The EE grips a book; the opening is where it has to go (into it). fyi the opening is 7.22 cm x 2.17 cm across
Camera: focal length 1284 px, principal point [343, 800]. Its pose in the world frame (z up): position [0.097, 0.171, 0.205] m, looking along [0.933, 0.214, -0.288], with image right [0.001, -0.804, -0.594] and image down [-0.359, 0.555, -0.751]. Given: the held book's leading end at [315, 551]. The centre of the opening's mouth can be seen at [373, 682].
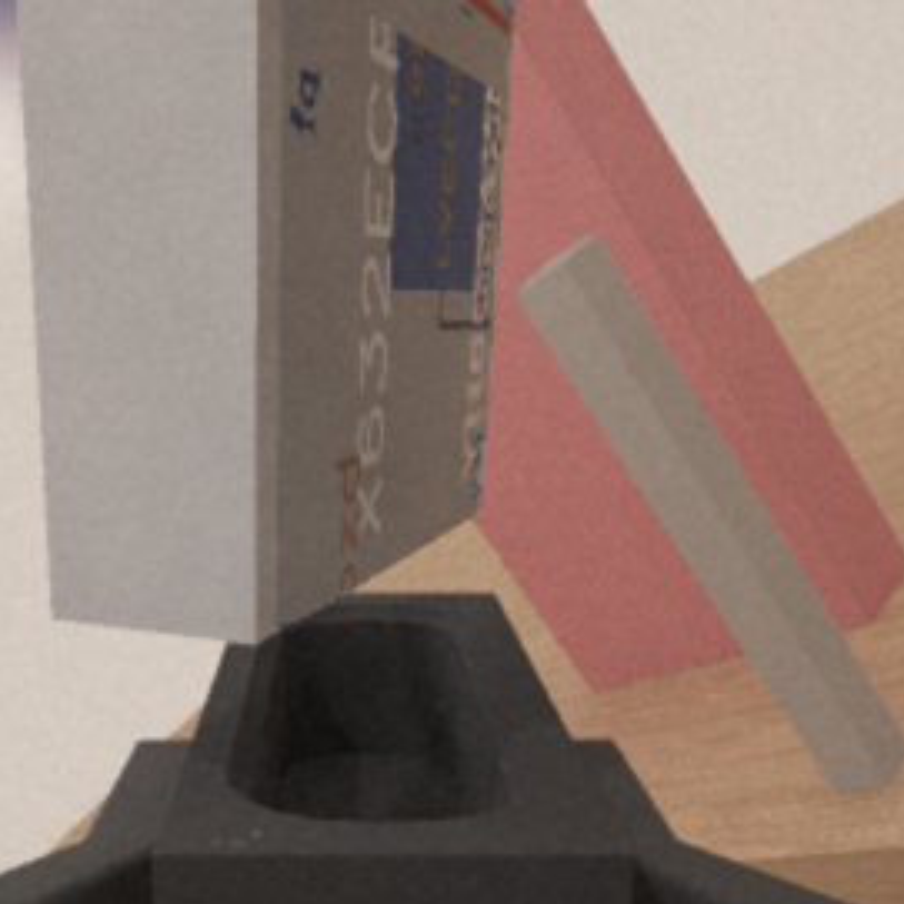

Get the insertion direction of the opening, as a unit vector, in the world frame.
[0.00, 0.59, -0.80]
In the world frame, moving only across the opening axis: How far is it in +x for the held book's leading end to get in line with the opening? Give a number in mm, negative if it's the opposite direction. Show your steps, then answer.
Move right ≈ 5.8 mm, along [0.00, -0.80, -0.59]
Move away from the camera ≈ 1.2 mm, along [1.00, 0.00, 0.00]
x: 5.8 × 0.0 + 1.2 × 1.0 = 1.2 mm
Final answer: 1.2
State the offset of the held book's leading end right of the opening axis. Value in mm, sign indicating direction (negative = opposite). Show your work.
Leading end at [315, 551], opening at [373, 682]
Gap along the axis ≈ 13.7 mm
Pushed straight in, it lands at [316, 686]
Its miss has a component of 56.7 px left
Scale that way ≈ 9.79 px/mm
Offset = 56.7 / 9.79 = 5.8 mm
Final answer: -5.8
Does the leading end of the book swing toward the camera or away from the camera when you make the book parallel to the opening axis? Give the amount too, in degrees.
1° toward
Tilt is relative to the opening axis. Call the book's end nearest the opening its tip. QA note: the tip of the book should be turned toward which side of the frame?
Right
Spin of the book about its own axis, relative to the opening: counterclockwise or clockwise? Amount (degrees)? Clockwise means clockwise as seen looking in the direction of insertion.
20° clockwise
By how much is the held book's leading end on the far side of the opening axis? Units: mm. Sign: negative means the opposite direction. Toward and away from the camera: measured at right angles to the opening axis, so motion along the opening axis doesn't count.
-1.2
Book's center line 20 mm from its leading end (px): [320, 334]
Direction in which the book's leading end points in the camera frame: [-0.03, 0.93, 0.37]
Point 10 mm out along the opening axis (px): [374, 585]
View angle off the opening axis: 74°
